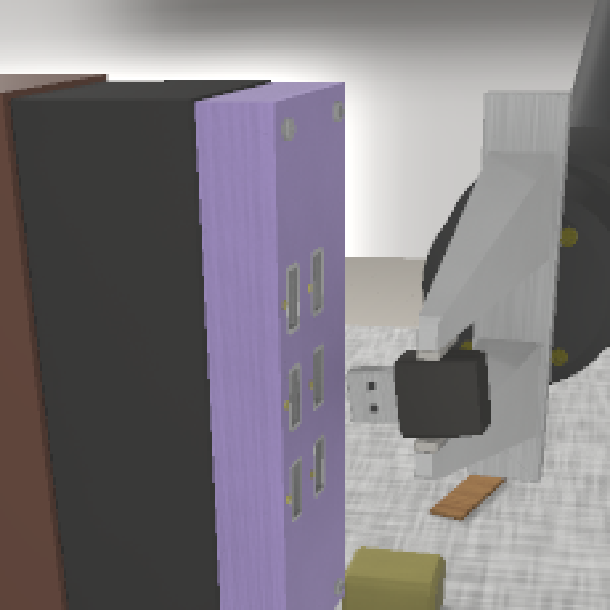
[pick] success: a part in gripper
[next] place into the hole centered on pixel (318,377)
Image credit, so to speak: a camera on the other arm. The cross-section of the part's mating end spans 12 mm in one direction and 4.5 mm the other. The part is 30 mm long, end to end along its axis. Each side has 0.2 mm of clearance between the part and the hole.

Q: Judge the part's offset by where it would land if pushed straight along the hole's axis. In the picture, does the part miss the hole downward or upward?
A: It misses downward in the picture.

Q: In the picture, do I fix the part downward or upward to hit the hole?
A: Fix it upward in the picture.

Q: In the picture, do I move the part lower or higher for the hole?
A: Move it higher in the picture.

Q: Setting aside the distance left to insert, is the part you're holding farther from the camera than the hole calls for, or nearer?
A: Farther

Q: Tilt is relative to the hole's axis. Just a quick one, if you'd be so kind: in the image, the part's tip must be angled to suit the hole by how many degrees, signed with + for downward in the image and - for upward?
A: -7°

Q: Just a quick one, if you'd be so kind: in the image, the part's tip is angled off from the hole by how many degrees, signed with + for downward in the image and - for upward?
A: +7°

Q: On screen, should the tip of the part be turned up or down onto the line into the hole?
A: up
